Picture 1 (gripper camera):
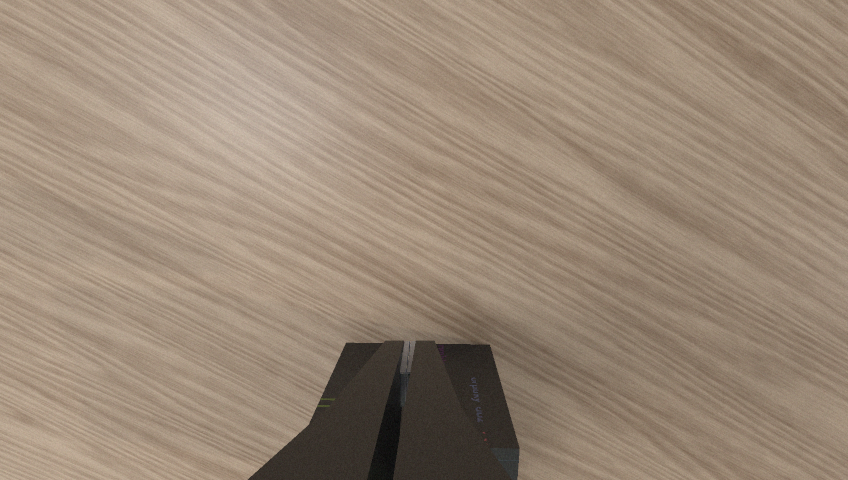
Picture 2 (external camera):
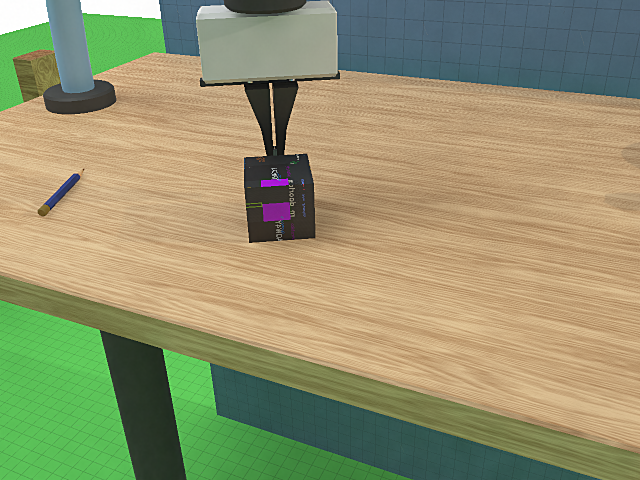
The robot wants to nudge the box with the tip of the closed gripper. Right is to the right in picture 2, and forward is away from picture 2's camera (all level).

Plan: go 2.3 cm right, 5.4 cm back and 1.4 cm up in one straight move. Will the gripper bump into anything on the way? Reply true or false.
true
